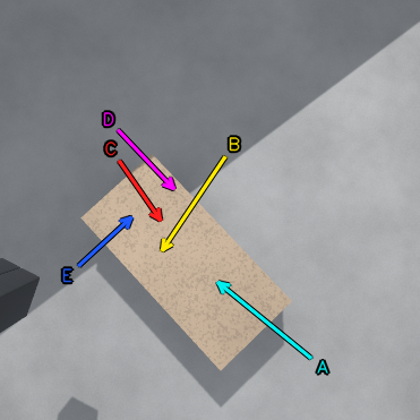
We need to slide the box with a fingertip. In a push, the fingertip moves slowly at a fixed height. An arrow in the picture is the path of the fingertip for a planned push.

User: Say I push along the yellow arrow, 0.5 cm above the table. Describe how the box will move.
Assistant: It slides, and turns counterclockwise by about 40° (seen from above).

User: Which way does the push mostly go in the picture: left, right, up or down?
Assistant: down
